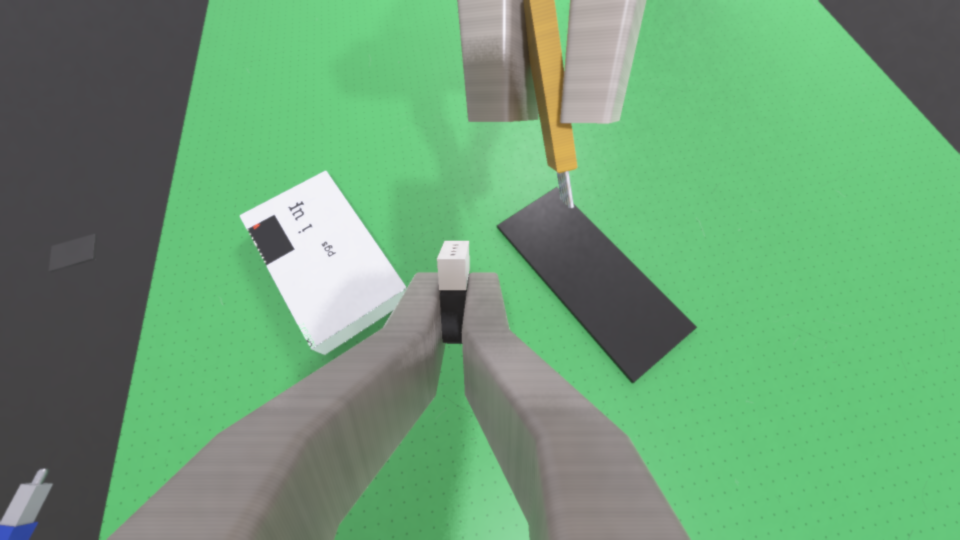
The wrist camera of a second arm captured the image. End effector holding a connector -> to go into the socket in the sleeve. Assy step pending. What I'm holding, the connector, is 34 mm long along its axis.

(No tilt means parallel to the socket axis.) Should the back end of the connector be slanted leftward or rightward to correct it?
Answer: It should be slanted rightward.
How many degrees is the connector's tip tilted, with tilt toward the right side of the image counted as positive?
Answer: 14°
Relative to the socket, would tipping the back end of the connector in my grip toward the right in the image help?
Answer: Yes
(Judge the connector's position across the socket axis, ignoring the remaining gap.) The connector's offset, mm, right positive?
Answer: 24.7 mm
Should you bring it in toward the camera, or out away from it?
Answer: Out away from it
